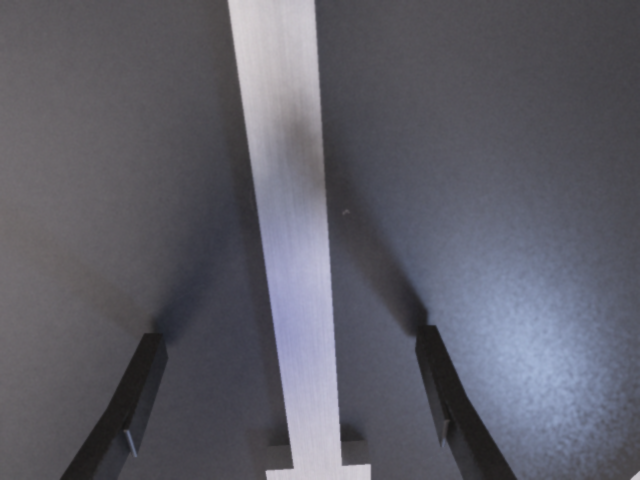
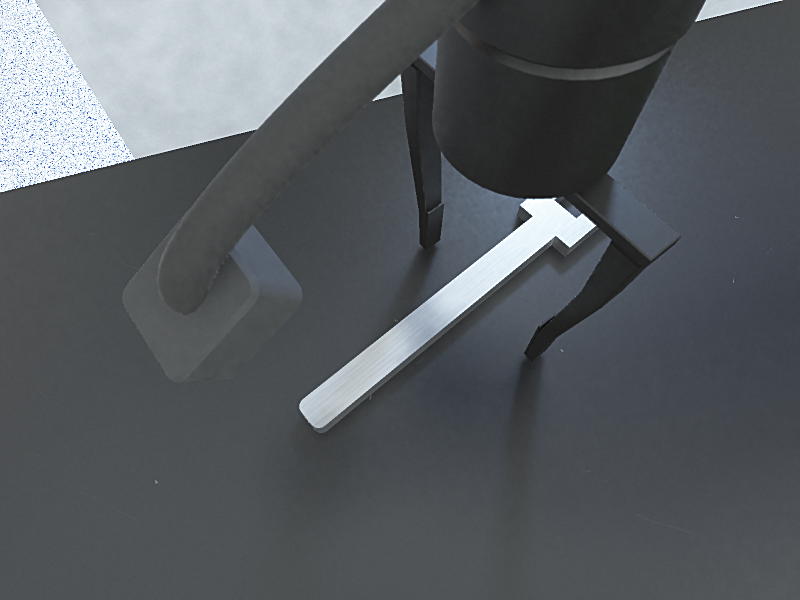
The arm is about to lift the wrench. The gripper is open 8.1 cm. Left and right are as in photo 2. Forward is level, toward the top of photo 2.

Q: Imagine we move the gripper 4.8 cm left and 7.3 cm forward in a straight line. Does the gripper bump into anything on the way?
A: Yes.
